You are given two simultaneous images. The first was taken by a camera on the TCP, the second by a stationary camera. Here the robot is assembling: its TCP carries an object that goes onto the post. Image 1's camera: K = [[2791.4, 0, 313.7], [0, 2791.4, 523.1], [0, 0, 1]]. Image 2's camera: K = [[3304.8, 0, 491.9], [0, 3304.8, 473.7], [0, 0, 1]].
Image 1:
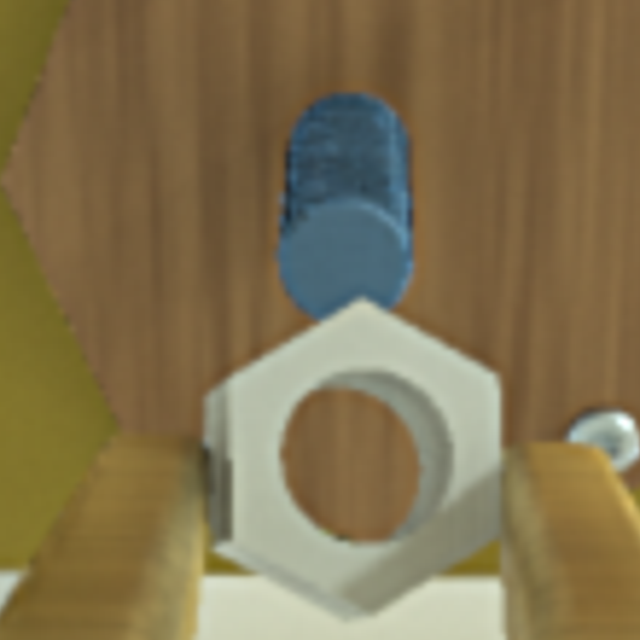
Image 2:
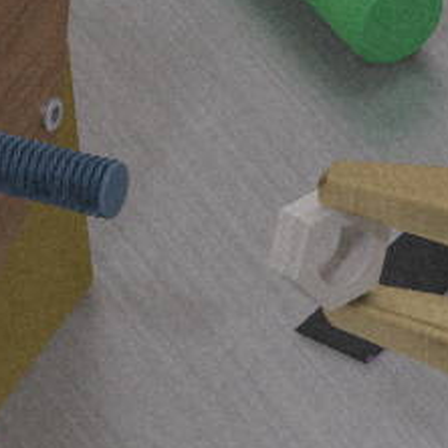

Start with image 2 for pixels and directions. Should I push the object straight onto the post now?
No. Tilt the object's back end 10.1° up in the image and 31.4° farther from the camera, pivoting on its leading end. Then slide it straight on.
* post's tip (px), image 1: [345, 265]
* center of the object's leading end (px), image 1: [338, 470]
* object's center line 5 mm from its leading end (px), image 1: [355, 462]
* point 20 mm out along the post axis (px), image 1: [341, 374]
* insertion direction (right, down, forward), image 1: [0.02, -0.44, 0.90]
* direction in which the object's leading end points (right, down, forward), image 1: [-0.19, 0.08, 0.98]
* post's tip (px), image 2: [116, 191]
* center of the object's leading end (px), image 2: [313, 238]
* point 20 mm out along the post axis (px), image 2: [229, 218]
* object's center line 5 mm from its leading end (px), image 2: [331, 249]
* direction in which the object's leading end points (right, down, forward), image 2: [-0.61, -0.37, 0.70]
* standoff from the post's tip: 35 mm
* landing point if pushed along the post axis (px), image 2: [116, 190]
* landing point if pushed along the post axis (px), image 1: [344, 266]
